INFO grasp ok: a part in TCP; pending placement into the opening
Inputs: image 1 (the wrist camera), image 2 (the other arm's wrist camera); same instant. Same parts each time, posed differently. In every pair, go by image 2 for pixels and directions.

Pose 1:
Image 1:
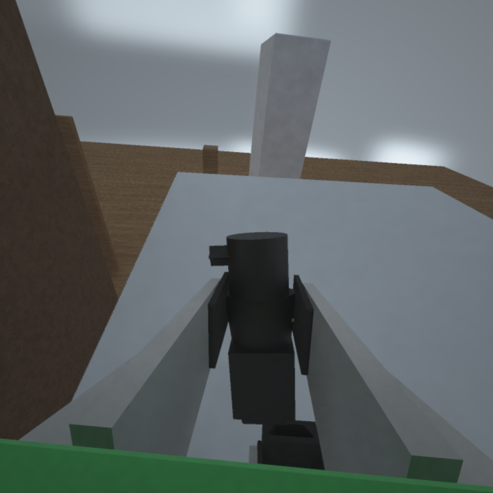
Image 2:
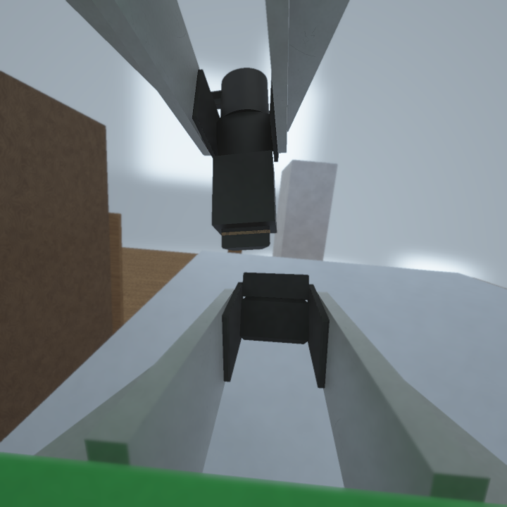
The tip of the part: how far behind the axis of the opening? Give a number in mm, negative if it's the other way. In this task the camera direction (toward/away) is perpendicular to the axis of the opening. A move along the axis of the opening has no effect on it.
-3
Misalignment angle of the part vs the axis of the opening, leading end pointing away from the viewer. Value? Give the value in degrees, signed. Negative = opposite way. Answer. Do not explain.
-1
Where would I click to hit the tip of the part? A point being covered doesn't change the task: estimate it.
(246, 248)
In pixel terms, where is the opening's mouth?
(276, 275)

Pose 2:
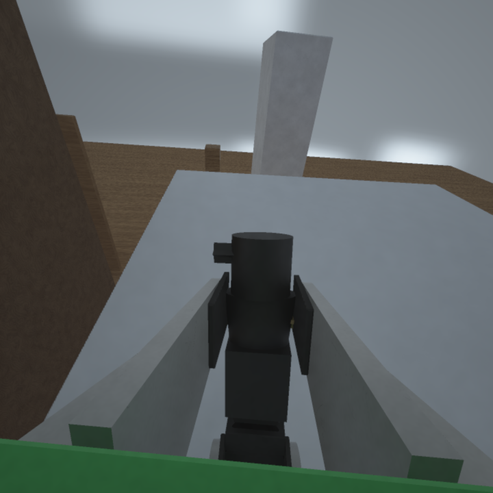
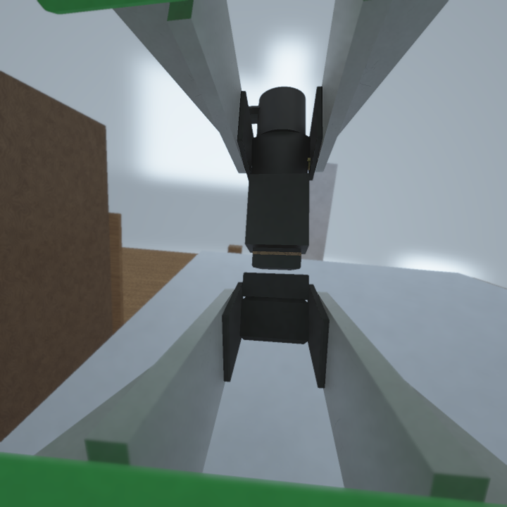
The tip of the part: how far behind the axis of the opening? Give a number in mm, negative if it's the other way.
0
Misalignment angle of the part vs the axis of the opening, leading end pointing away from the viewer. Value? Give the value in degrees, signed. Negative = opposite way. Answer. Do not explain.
0
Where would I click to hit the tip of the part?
(276, 268)
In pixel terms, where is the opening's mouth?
(276, 275)

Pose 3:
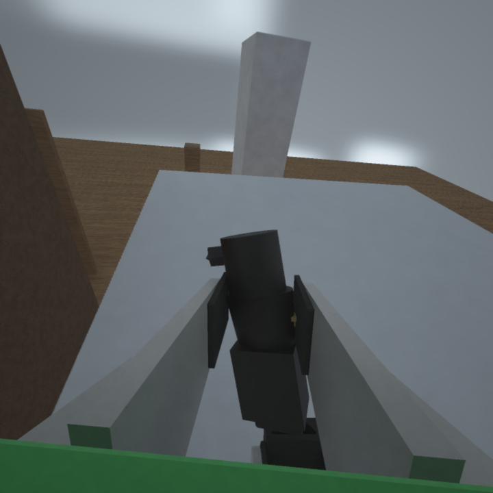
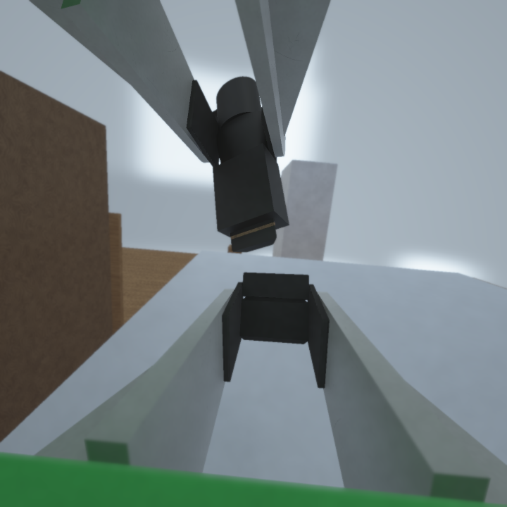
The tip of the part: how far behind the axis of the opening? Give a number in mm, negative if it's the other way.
-6
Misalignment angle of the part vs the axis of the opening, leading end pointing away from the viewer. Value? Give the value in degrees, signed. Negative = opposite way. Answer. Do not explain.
-6
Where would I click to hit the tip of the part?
(256, 247)
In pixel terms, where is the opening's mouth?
(276, 275)

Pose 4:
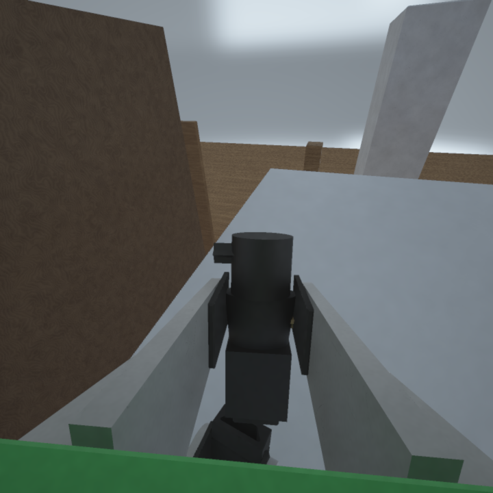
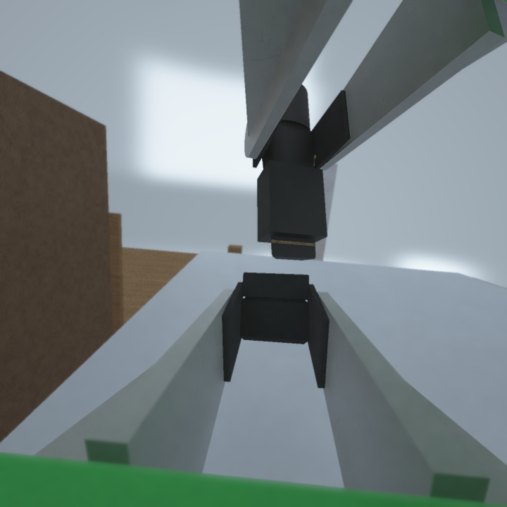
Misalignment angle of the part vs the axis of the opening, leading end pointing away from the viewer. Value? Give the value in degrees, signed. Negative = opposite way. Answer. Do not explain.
0
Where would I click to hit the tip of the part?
(291, 258)
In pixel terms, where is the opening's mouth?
(276, 275)

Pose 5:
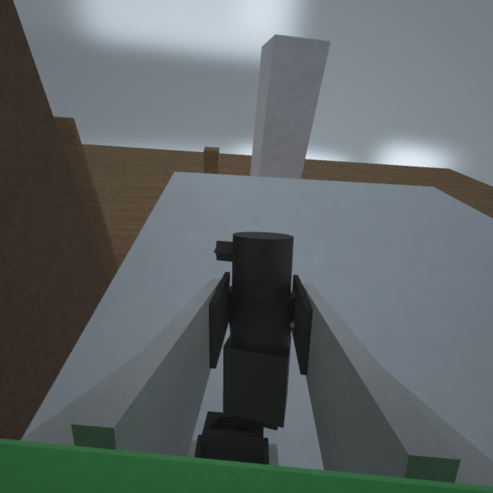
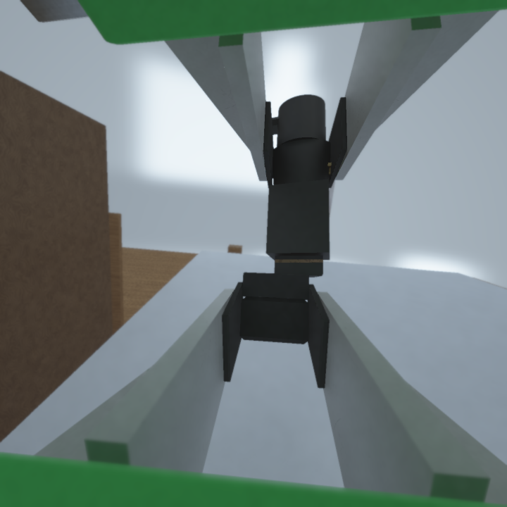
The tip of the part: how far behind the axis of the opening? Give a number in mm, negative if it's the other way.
3
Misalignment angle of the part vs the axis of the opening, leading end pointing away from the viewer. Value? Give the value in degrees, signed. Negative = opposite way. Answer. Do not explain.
0
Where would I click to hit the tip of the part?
(298, 276)
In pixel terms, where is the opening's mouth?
(276, 275)

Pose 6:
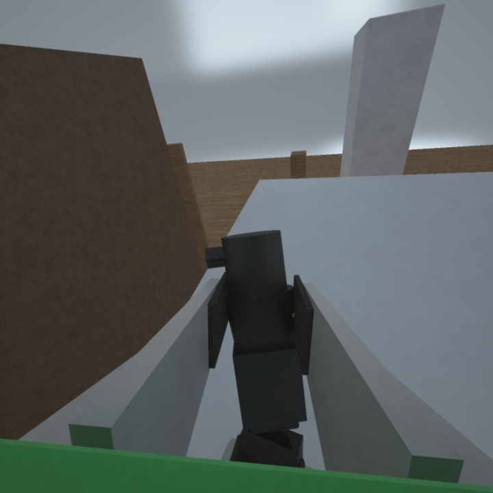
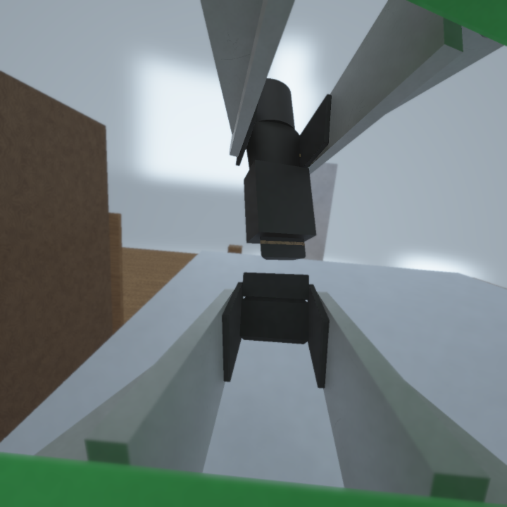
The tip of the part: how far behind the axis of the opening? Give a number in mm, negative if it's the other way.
-1
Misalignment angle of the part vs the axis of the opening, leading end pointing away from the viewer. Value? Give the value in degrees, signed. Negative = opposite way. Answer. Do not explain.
0
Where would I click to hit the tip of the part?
(281, 258)
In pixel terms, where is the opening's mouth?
(276, 275)
